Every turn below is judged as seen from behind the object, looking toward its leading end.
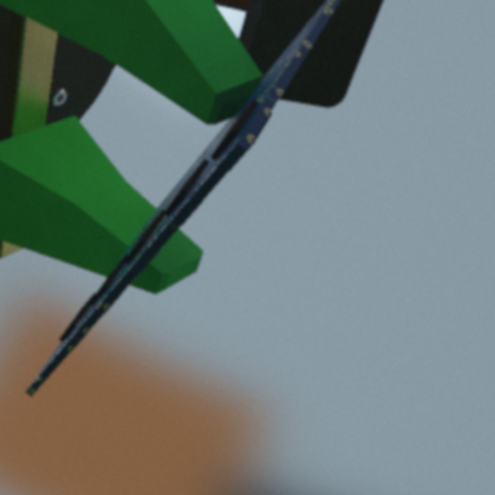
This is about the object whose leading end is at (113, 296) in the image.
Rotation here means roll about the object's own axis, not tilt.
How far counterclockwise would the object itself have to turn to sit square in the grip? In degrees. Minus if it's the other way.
-18.7

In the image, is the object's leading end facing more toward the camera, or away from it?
toward
